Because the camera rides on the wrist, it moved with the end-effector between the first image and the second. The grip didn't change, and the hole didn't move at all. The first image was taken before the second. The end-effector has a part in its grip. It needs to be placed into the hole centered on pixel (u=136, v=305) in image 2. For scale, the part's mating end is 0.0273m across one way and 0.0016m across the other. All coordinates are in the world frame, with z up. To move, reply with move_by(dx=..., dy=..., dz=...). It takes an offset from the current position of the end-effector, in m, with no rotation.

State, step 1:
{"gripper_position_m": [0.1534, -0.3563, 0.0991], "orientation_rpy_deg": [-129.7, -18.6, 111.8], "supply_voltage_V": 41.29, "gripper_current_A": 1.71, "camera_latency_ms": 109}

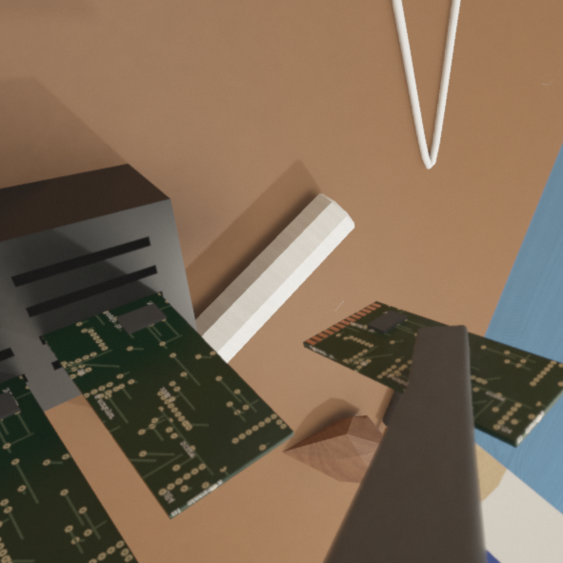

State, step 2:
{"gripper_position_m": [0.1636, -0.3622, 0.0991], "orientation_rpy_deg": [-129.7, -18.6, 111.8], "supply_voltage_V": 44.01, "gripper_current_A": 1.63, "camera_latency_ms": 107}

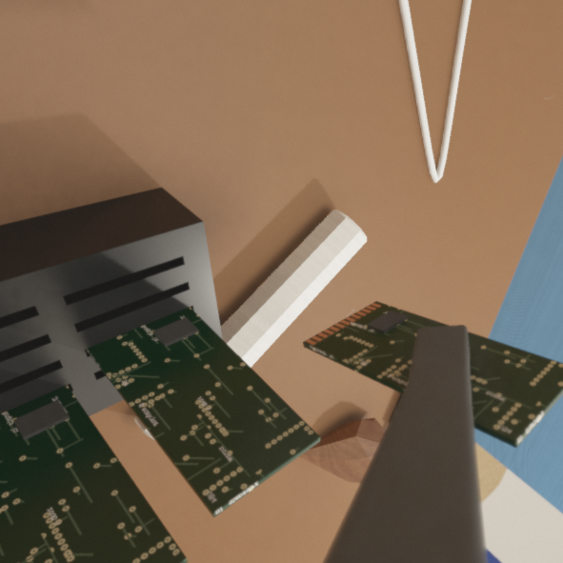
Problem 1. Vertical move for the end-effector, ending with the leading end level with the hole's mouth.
move_by(dx=0.0000, dy=0.0000, dz=-0.0392)
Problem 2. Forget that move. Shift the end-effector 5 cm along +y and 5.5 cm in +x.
move_by(dx=0.0550, dy=0.0500, dz=0.0000)
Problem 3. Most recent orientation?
[-129.7, -18.6, 111.8]
